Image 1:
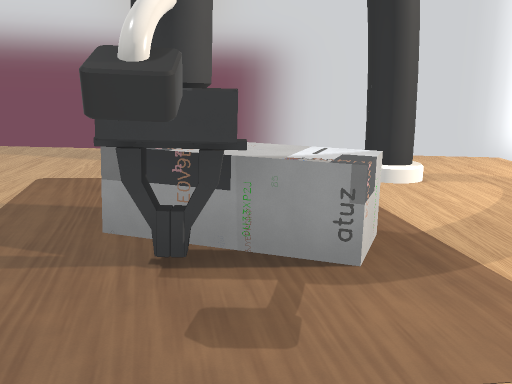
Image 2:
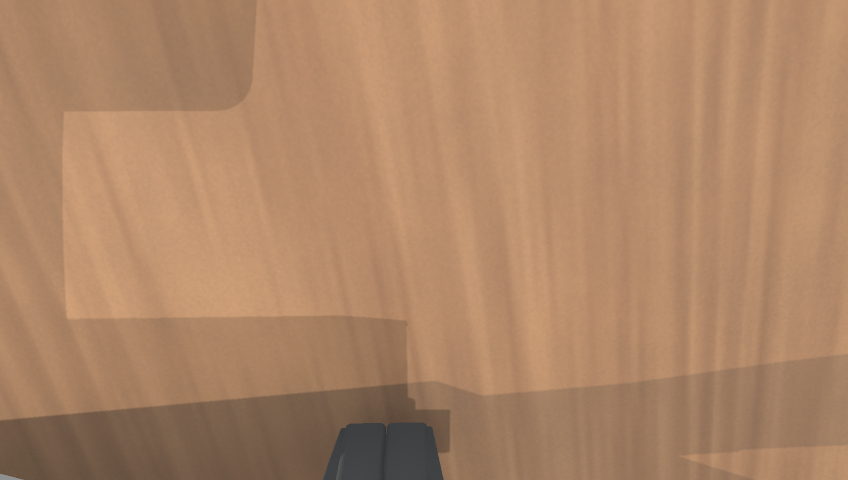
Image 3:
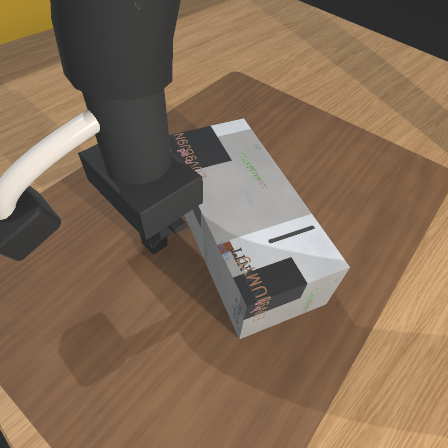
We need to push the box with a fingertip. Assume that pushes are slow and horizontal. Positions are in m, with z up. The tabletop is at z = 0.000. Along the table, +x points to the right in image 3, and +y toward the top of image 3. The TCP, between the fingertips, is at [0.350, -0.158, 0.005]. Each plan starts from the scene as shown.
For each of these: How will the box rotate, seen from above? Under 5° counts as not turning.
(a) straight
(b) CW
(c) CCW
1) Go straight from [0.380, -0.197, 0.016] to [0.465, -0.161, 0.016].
c
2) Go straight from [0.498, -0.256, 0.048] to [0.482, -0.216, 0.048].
a
